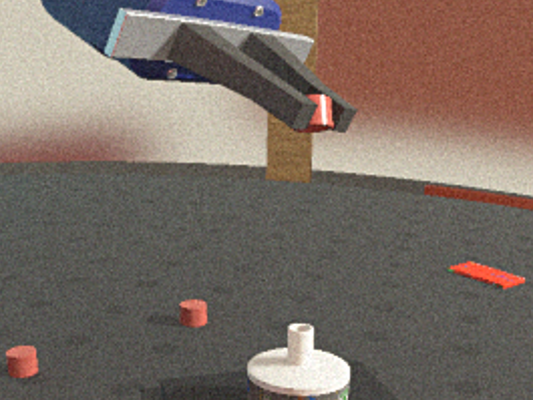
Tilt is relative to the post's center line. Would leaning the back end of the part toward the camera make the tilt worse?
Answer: No

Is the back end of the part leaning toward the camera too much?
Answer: No

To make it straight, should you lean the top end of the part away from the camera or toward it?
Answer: toward

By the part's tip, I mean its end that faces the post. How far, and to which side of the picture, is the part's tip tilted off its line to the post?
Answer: 7° to the right
